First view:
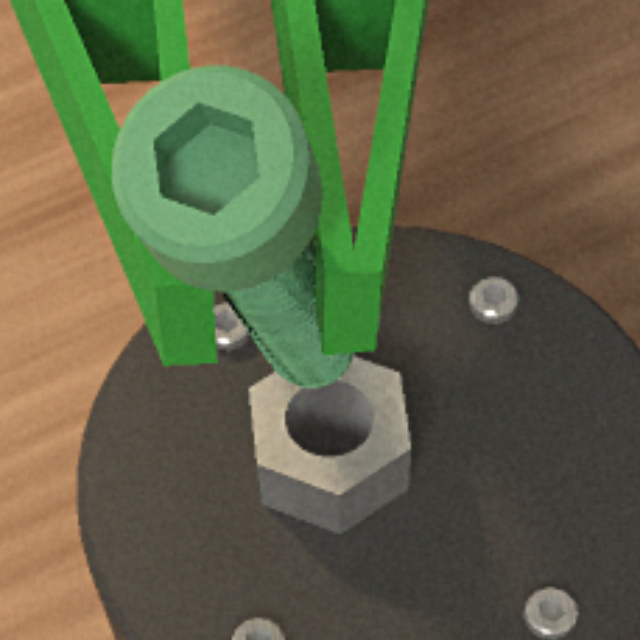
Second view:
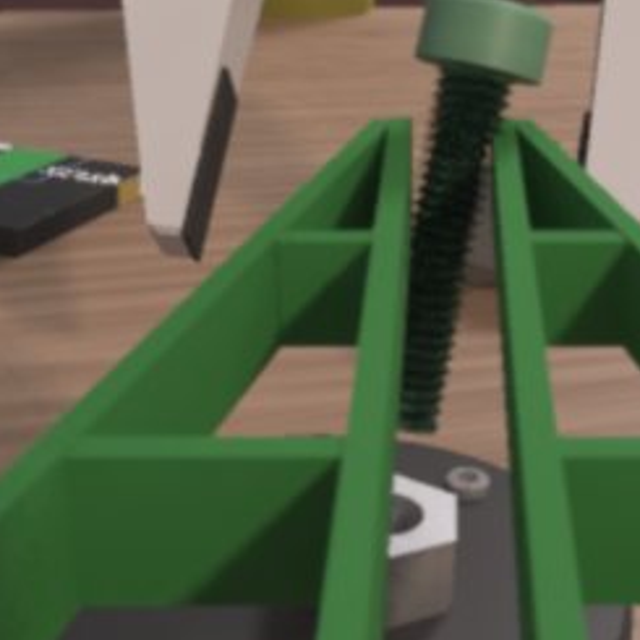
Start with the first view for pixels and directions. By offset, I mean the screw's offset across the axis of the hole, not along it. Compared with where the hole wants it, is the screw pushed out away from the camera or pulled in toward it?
Pushed out
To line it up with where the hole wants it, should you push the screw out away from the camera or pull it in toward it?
Pull in
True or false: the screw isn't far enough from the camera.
False
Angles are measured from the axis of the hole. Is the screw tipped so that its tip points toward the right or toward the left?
Its tip points toward the right.
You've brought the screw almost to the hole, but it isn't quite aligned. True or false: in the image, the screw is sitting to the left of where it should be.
True
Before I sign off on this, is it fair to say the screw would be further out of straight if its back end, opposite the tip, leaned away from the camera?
No
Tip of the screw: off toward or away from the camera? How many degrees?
Away, 18°
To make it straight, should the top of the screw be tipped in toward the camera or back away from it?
It should be tipped 18 degrees back away from the camera.
